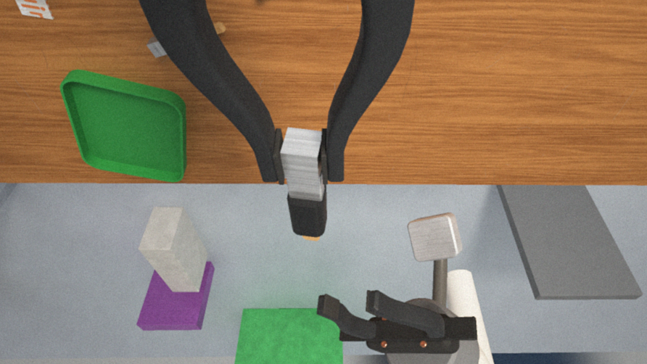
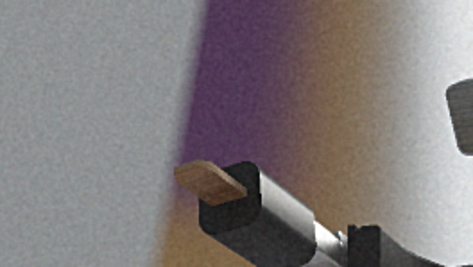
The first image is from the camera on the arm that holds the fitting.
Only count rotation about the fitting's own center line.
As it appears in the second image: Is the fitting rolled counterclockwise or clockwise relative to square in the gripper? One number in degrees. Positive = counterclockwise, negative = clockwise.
8.1
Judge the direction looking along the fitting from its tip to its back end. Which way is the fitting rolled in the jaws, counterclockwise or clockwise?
counterclockwise
